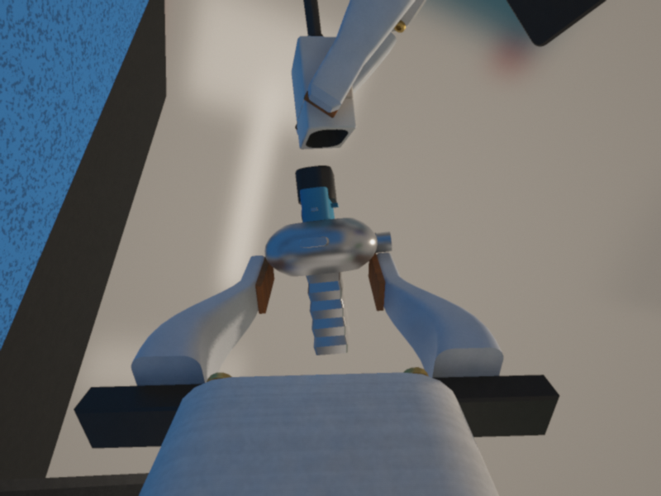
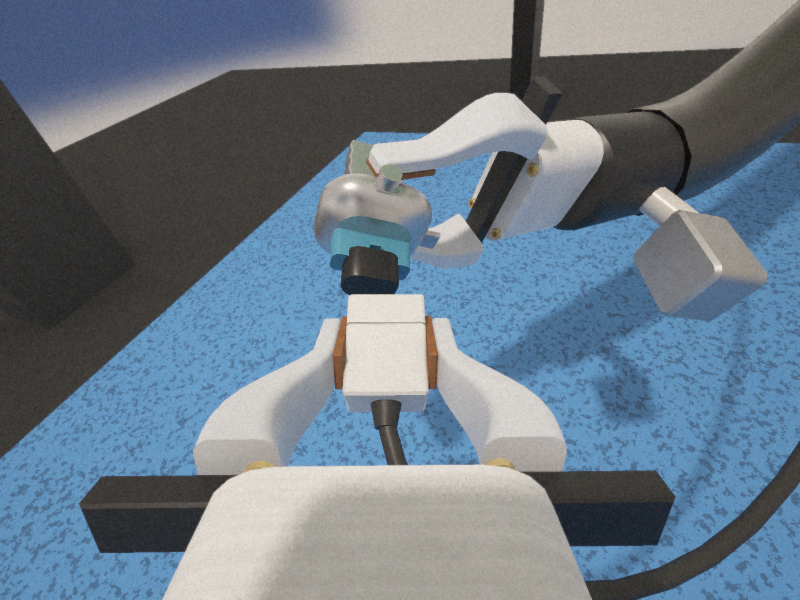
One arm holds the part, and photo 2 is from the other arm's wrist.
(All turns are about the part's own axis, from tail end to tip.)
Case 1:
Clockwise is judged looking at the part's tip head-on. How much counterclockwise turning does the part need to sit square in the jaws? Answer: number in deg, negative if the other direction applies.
6
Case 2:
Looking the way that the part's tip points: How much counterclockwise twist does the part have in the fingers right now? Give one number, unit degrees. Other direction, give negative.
6
